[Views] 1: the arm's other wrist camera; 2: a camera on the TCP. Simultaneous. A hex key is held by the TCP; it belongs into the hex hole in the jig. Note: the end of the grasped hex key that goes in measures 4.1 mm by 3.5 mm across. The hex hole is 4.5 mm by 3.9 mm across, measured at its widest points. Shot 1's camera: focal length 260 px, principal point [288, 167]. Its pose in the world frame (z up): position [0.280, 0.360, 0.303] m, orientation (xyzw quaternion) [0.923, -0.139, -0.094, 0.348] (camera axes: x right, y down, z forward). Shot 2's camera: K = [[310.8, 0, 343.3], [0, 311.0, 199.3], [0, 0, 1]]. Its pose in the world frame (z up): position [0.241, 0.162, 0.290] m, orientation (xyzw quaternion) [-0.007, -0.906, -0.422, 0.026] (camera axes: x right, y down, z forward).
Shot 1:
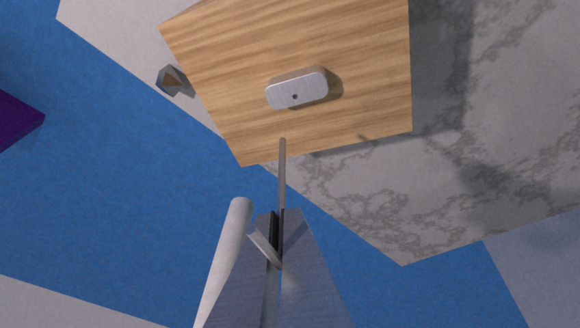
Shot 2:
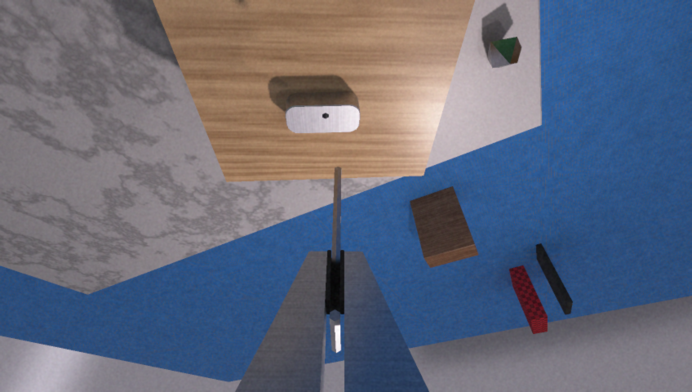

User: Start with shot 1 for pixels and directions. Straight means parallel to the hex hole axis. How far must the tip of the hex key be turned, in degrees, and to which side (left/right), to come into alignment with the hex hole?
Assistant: 5 degrees, right
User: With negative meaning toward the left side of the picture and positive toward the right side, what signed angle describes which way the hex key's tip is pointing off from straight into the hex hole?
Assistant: -5°
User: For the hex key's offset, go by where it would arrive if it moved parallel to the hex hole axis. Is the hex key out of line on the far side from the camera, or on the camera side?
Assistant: On the far side from the camera, 4.0 mm.
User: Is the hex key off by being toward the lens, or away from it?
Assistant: Away from the lens, 4.0 mm.
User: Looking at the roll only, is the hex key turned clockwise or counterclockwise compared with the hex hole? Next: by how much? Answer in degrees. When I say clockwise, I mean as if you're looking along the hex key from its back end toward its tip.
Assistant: Unclear from this view: probably between 30° clockwise and 12° counterclockwise. A closer look or another angle would help.
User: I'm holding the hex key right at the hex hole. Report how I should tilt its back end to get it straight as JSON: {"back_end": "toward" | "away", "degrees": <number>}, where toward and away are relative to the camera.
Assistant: {"back_end": "toward", "degrees": 3}
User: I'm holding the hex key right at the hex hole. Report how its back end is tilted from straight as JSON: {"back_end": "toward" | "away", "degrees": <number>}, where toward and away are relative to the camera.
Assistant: {"back_end": "away", "degrees": 3}
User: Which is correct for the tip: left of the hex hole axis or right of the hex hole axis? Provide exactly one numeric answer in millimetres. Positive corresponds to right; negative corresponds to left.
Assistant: -4.4
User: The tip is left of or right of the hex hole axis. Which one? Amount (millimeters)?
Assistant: left, 4.4 mm
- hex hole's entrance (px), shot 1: [295, 96]
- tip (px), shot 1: [282, 139]
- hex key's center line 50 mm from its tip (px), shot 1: [281, 205]
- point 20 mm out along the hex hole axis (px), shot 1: [293, 110]
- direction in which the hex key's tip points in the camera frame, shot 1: [0.00, -0.71, 0.70]
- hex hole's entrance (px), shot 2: [325, 115]
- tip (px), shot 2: [337, 169]
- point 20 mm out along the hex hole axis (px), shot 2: [326, 136]
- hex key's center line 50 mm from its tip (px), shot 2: [336, 248]
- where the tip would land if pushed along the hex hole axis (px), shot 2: [334, 113]
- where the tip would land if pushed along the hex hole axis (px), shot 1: [288, 100]
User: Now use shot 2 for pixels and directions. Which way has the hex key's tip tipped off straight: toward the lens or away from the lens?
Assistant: Away from the lens, by 5°.
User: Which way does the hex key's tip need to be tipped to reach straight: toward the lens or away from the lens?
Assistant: Toward the lens, by 5°.
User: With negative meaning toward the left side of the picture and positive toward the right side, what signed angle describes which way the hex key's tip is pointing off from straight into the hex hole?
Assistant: +3°
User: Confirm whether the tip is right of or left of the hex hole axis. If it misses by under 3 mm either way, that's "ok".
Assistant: right
